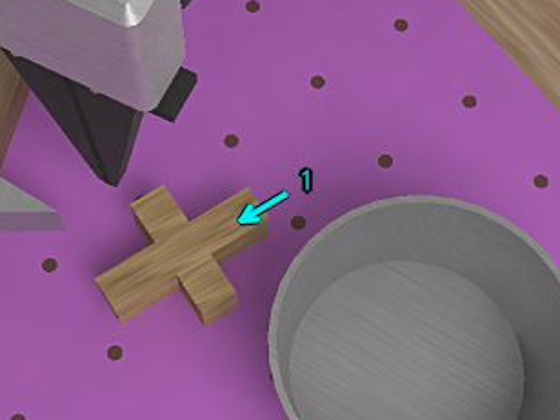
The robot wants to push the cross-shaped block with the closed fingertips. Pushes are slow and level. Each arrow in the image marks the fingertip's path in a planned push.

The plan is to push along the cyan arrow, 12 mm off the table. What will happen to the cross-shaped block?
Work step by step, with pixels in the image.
The push goes from (285, 194) to (241, 220).
In the image, it goes mostly left.
The center of mass is at (184, 256).
The push's line passes through the center of mass.
Pushing left, through the center of mass, slides it with almost no turn.
Answer: It slides along with almost no turn.
